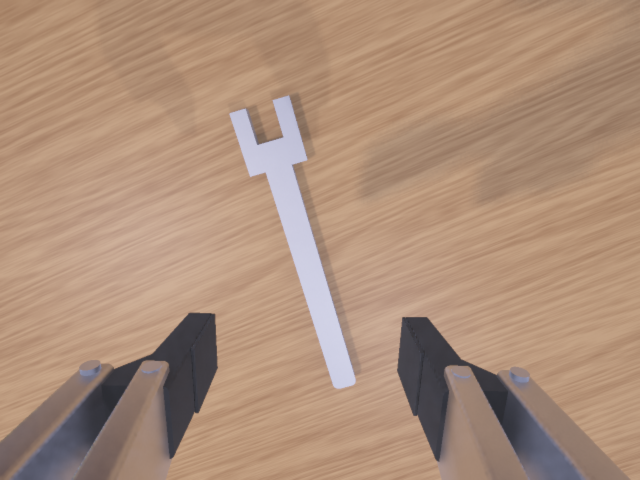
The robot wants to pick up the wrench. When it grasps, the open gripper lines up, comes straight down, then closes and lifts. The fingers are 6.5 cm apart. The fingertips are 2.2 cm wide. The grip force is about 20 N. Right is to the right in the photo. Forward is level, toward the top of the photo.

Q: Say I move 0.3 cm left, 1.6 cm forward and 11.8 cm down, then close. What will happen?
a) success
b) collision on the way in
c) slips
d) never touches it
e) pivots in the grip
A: d

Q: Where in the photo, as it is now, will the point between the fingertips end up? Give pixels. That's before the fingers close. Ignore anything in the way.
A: (305, 226)

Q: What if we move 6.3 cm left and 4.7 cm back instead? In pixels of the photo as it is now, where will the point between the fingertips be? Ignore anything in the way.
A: (147, 453)

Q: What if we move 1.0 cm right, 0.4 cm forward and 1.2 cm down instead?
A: (334, 316)

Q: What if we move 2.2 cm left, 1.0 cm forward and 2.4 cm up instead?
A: (229, 357)

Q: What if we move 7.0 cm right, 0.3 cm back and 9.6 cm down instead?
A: (425, 263)
